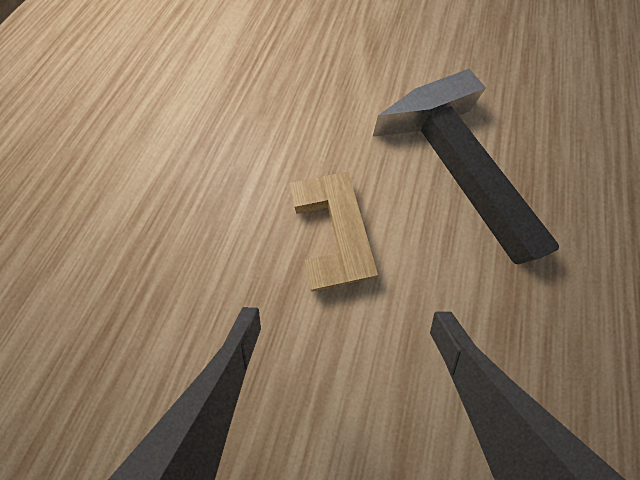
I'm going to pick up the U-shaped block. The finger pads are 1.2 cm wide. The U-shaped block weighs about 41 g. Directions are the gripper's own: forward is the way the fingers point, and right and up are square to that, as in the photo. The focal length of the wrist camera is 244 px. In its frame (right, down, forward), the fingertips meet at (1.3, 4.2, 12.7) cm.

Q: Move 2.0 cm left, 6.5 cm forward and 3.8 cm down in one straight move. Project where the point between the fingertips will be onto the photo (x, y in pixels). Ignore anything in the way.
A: (313, 302)

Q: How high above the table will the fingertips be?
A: 1.1 cm

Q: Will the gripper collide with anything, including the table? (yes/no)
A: no

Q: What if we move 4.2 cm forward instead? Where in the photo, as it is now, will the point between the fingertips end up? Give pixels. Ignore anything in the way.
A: (341, 278)

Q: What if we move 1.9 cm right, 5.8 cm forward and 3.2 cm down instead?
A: (363, 303)

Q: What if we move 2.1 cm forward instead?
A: (342, 296)

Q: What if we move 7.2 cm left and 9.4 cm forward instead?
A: (256, 245)

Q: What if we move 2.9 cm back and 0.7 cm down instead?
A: (348, 381)

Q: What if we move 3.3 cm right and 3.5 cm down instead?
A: (401, 370)

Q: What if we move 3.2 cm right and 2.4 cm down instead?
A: (401, 356)

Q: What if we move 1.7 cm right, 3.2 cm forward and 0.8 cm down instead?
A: (367, 298)
